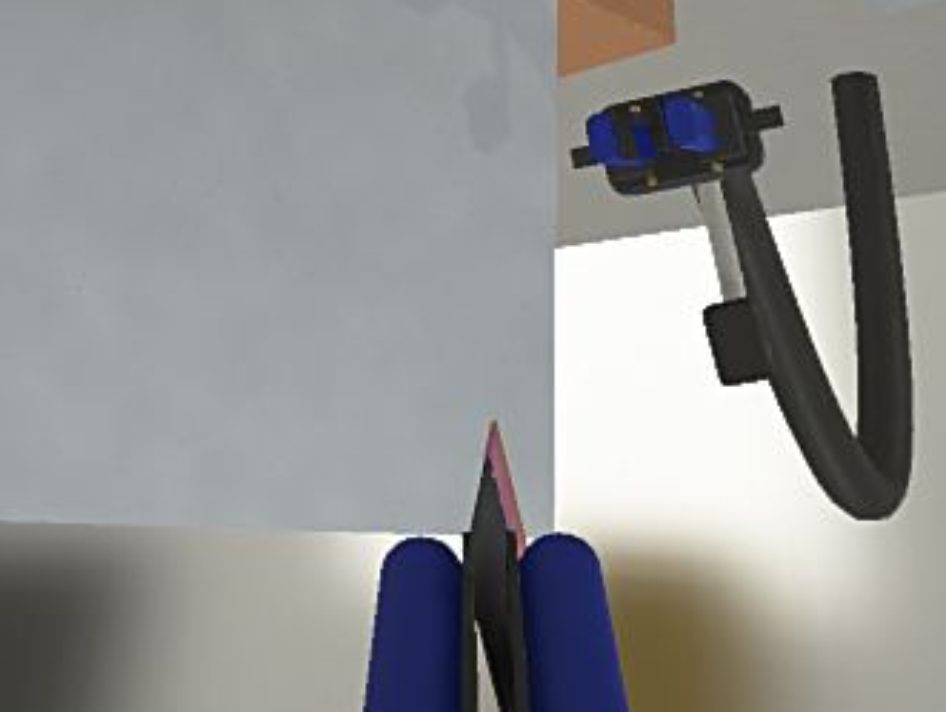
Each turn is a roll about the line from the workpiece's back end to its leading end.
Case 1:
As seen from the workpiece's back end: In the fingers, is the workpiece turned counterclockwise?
yes

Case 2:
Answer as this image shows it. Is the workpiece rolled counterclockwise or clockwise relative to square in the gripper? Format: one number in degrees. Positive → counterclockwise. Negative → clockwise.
12
